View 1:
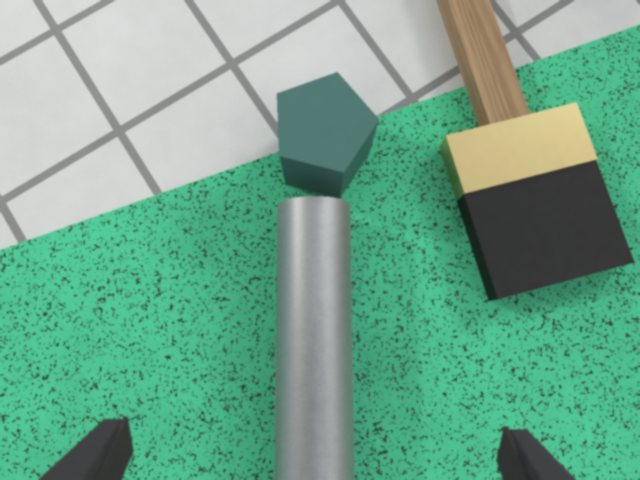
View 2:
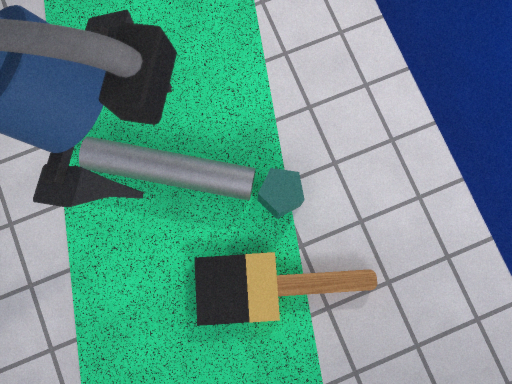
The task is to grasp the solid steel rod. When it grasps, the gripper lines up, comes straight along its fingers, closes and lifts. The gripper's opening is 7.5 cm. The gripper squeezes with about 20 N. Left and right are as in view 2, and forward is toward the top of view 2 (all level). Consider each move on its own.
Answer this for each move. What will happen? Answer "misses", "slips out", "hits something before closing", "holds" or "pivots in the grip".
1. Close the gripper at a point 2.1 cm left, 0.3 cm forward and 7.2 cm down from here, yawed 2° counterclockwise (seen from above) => misses
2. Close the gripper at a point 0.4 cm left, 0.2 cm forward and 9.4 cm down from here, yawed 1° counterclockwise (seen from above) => holds
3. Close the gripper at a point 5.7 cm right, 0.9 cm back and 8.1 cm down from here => slips out
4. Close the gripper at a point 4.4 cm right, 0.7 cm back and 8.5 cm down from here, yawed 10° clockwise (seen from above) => slips out
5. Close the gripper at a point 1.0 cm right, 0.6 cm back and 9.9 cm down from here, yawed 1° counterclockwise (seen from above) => holds
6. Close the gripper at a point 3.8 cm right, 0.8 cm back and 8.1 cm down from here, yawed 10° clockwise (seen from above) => slips out
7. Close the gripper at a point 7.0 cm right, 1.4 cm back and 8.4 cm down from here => slips out
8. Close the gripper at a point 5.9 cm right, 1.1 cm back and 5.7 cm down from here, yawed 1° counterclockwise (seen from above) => misses
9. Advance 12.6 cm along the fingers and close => pivots in the grip
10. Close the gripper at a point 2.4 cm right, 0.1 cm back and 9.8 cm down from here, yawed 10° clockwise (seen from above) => pivots in the grip
